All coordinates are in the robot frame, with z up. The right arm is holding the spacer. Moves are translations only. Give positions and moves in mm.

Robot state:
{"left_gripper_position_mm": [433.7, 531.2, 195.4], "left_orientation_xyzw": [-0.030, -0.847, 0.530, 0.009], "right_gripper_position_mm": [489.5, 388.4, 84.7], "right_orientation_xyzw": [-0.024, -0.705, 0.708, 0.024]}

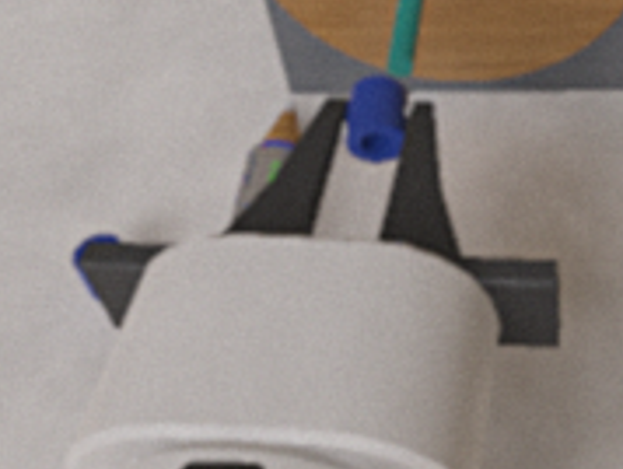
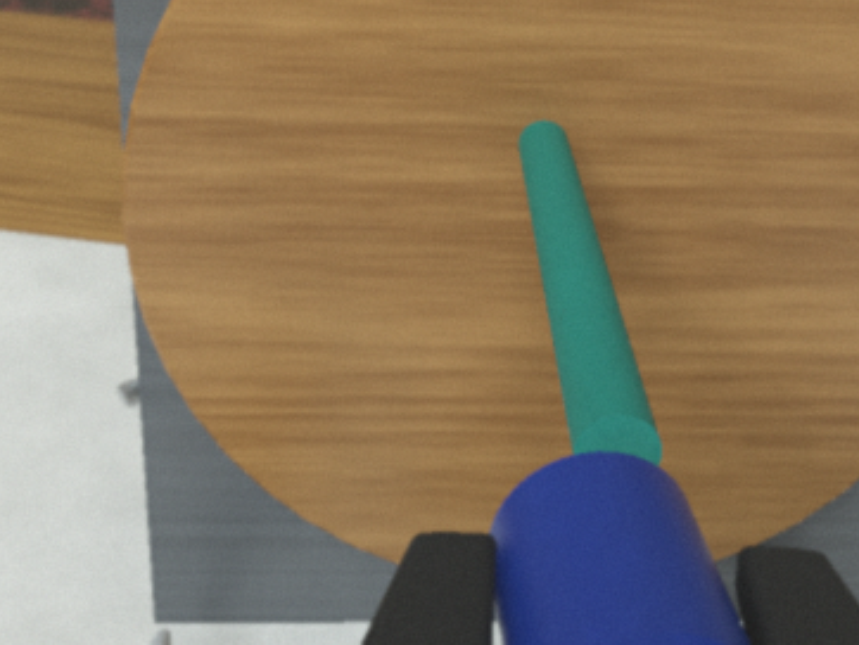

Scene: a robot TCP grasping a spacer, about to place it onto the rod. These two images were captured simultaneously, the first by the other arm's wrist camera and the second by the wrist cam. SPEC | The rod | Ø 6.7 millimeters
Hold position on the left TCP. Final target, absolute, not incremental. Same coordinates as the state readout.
[433.7, 531.2, 195.4]
